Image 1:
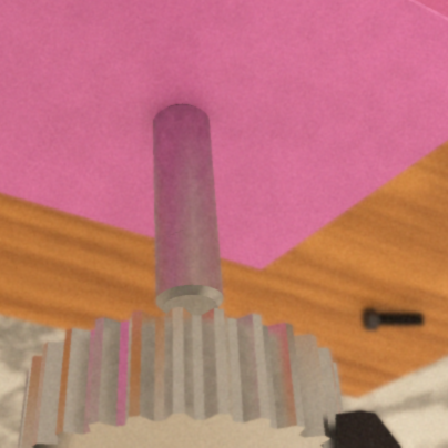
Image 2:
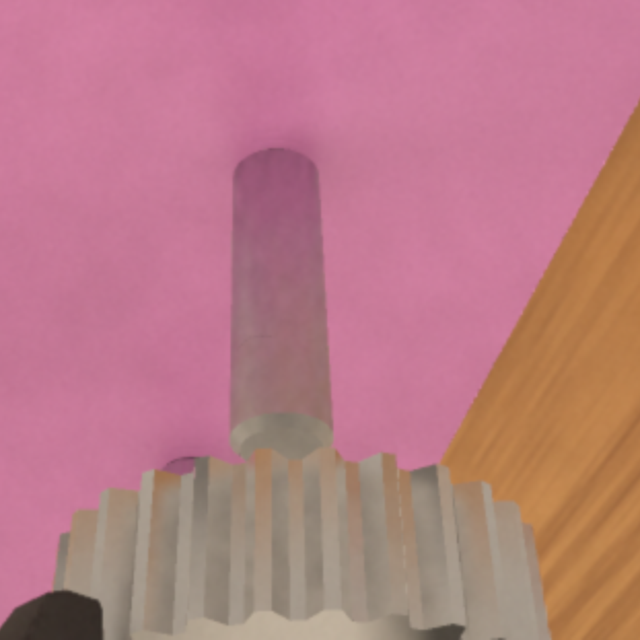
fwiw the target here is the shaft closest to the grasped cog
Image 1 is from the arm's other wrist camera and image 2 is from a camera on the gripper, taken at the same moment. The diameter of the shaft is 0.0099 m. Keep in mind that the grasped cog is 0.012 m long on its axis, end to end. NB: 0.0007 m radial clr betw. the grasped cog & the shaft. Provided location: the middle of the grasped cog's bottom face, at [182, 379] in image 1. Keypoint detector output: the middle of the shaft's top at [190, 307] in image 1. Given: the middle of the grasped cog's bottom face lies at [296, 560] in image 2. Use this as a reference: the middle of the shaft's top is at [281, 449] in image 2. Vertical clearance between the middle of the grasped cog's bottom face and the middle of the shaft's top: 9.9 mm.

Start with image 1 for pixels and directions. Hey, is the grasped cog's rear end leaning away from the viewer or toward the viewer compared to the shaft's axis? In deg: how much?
toward, 1°
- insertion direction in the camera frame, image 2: [-0.03, -0.67, 0.74]
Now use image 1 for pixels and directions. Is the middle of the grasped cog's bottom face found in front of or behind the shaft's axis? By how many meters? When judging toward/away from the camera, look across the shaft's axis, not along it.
behind, 0.001 m
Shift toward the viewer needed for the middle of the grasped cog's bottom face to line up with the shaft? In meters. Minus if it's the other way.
0.001
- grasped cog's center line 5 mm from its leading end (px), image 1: [182, 418]
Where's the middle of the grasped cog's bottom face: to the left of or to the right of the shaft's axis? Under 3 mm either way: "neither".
neither
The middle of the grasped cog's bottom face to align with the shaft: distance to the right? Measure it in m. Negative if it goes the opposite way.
0.002
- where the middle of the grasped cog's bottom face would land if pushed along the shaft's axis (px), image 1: [179, 309]
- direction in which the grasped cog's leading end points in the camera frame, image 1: [-0.02, -0.69, 0.72]
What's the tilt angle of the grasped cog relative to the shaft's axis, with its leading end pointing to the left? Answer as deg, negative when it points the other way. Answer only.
-1
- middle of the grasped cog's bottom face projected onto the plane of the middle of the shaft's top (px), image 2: [293, 455]
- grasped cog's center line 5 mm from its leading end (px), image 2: [297, 619]
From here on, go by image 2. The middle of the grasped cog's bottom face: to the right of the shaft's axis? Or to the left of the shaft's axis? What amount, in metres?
right, 0.001 m
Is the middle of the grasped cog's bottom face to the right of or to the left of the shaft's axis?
right
